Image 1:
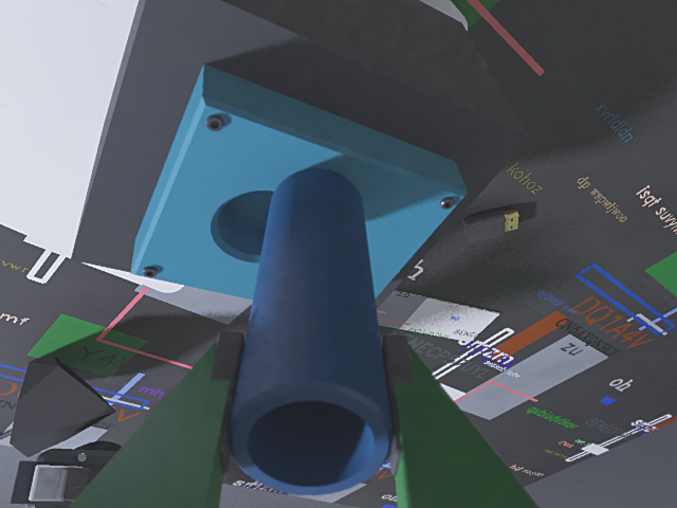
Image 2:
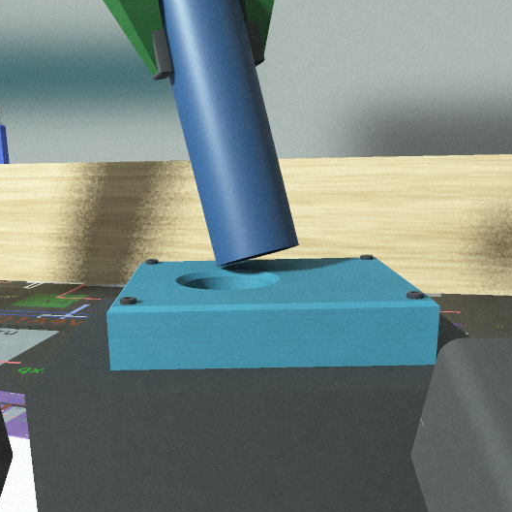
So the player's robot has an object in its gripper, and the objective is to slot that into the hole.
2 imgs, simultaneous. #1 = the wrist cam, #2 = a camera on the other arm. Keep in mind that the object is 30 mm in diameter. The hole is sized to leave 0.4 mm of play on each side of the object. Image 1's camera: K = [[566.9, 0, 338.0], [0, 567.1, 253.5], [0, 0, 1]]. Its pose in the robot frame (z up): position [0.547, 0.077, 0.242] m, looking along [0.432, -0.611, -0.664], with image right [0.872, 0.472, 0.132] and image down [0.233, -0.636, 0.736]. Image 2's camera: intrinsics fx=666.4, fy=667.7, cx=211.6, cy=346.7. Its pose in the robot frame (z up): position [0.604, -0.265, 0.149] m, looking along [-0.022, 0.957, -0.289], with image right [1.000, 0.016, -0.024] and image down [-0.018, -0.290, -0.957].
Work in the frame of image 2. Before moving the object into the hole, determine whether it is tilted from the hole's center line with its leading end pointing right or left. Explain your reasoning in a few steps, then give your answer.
Leading end at [257, 255]
50 mm back along its center line: [223, 116]
If it were straight, that would be at [257, 106]
The difference has a component of 34.3 px left
At about 2.92 px/mm, that's 34.3 / 2.92 = 11.7 mm
Its rear end leans asin(11.7 / 50) = 14° that way, so its leading end points right
=> right
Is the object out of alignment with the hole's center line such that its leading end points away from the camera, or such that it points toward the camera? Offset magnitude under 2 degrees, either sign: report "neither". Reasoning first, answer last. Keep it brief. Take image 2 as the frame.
If it were straight, the object would be seen about 81° from end-on
It's seen about 92° from end-on
Its rear end leans 92 - 81 = 11° away from the camera, so its leading end points toward the camera
=> toward
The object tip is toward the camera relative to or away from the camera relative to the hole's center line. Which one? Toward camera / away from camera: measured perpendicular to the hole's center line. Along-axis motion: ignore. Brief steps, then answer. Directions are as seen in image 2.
Image 2: leading end at [257, 255], hole at [227, 279]
Image 1: leading end at [316, 211], hole at [263, 228]
Let g be the gap along the axis, d the offset away from image 2's camera, and s the offset to the right in image 2
s ≈ 10.5 mm
In image 2 it looks 8.0 mm out along the axis: 0.98 g + 0.19 d = 8.0
In image 1 it looks -4.5 mm out along the axis: 0.71 g - 0.63 d + 0.32 s = -4.5
Solving: g = 4.7 mm, d = 17.8 mm
=> away
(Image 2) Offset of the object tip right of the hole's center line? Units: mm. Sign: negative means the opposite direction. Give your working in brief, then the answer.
Leading end at [257, 255], hole at [227, 279]
Gap along the axis ≈ 4.7 mm
Pushed straight in, it lands at [257, 269]
Its miss has a component of 30.3 px right
Scale that way ≈ 2.89 px/mm
Offset = 30.3 / 2.89 = 10.5 mm
=> +10.5
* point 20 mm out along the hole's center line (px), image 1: [266, 273]
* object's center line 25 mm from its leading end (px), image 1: [315, 252]
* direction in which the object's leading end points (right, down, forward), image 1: [-0.02, -0.52, 0.85]
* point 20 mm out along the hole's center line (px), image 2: [226, 218]
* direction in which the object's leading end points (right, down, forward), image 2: [0.25, 0.97, 0.08]
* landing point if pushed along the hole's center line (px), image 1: [315, 201]
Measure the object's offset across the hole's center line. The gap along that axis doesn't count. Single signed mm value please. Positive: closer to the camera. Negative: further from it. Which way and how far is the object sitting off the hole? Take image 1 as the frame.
9.9
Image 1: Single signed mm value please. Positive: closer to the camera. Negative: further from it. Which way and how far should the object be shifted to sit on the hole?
-9.9
